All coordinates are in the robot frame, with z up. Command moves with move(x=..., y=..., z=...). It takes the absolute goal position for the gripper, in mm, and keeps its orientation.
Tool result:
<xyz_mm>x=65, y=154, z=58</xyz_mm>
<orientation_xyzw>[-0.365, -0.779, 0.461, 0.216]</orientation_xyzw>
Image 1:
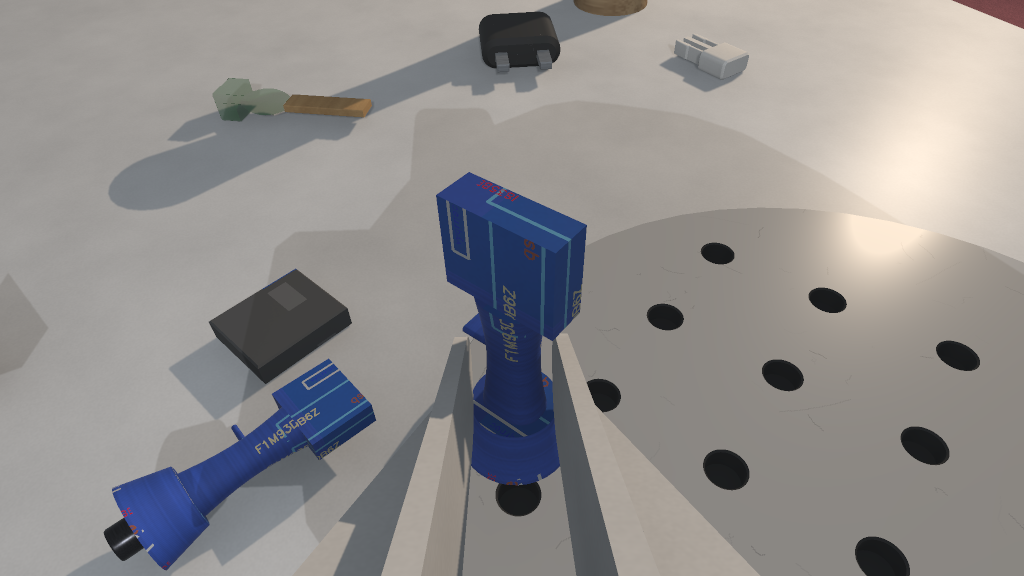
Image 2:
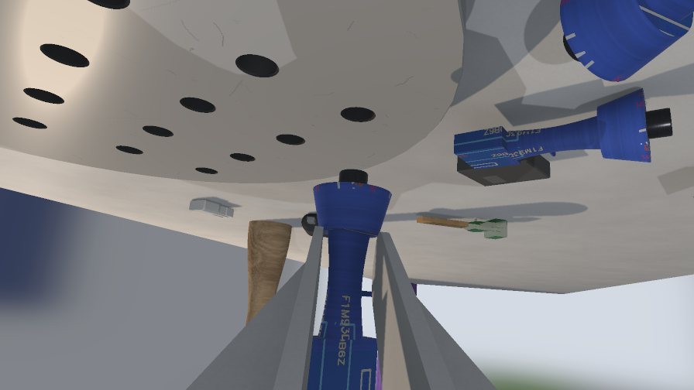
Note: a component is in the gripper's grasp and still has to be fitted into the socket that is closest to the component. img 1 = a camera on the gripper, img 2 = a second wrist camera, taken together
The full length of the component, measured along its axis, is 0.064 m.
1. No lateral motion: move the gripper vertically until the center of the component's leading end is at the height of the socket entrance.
move(x=65, y=154, z=40)
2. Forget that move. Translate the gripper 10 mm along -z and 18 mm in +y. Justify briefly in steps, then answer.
Now at x=65, y=154, z=58
Move by x=0, y=18, z=-10
x: 65 + 0 = 65
y: 154 + 18 = 172
z: 58 - 10 = 48
Final answer: move(x=65, y=172, z=48)
